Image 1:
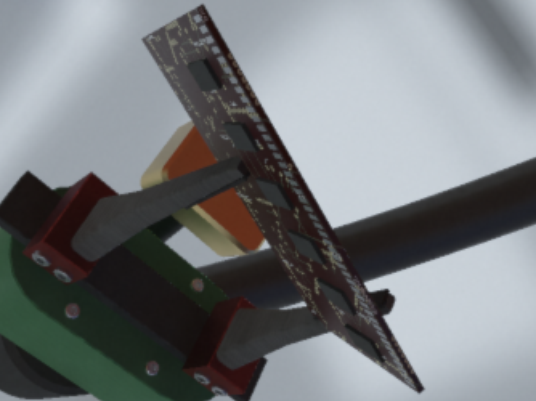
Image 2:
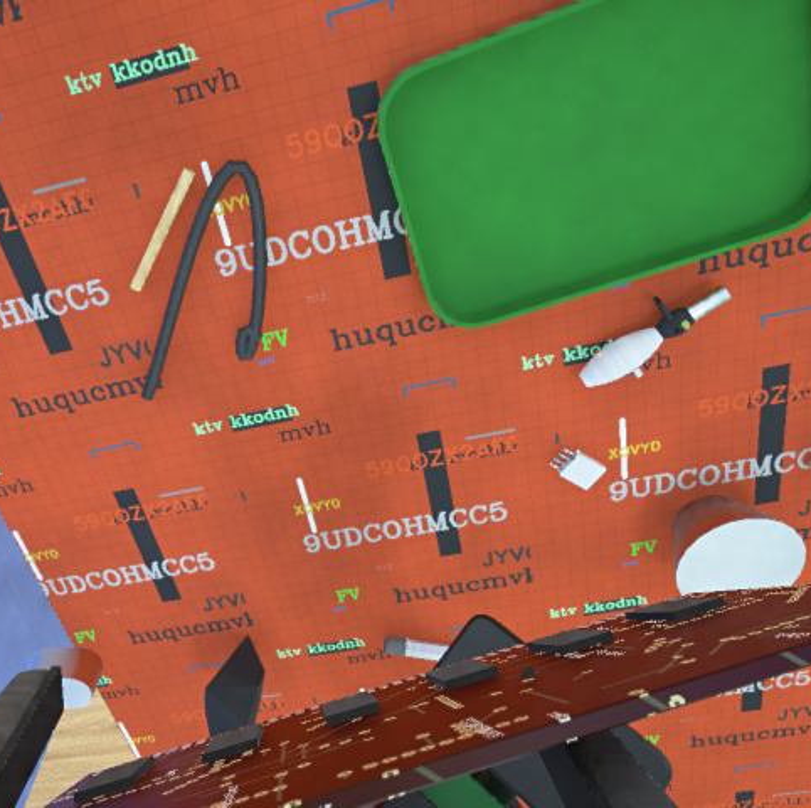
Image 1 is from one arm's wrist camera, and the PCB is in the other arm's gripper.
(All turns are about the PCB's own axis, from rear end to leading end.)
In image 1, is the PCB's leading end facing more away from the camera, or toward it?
toward

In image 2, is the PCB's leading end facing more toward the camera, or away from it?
away

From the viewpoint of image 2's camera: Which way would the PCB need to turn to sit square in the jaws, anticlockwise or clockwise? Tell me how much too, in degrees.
16° clockwise
